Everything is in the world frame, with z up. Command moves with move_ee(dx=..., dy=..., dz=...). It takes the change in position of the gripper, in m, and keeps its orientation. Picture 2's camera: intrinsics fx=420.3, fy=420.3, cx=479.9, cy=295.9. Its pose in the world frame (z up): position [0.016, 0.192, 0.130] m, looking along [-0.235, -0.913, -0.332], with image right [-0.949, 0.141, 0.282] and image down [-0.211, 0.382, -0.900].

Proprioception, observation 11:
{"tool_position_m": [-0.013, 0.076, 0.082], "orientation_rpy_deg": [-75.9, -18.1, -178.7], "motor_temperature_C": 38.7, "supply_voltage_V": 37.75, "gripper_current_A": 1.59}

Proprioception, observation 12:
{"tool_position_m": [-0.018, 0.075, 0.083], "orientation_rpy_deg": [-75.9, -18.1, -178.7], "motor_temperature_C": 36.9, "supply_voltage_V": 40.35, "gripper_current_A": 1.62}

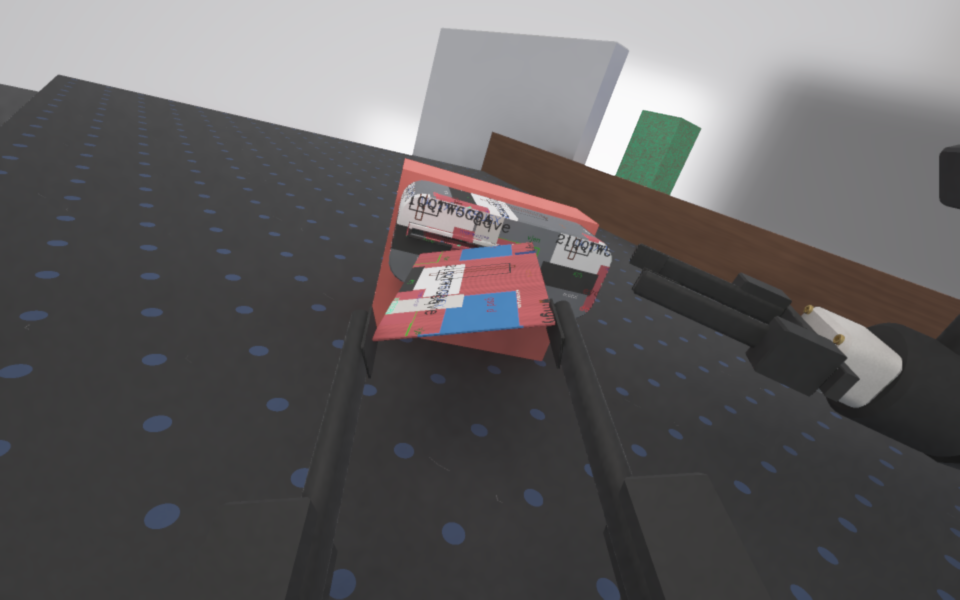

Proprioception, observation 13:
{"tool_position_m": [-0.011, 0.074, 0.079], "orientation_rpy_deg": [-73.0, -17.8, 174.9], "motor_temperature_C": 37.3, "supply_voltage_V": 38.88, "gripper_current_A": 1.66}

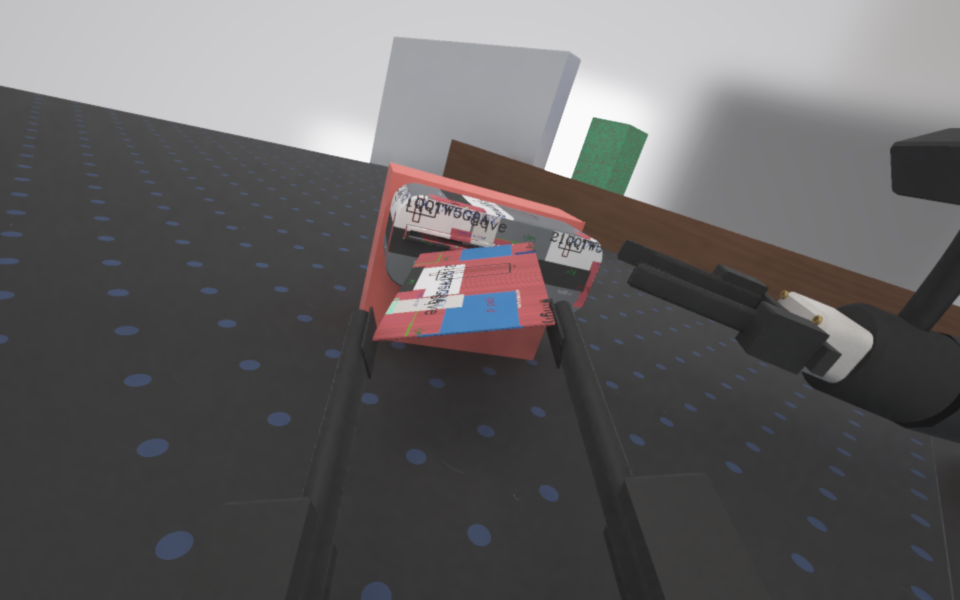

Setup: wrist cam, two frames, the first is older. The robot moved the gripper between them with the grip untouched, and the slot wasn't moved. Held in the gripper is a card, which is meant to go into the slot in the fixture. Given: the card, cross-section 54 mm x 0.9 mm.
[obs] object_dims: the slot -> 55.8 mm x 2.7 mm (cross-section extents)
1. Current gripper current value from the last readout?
1.66 A
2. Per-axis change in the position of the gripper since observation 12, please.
[0.007, -0.001, -0.004]
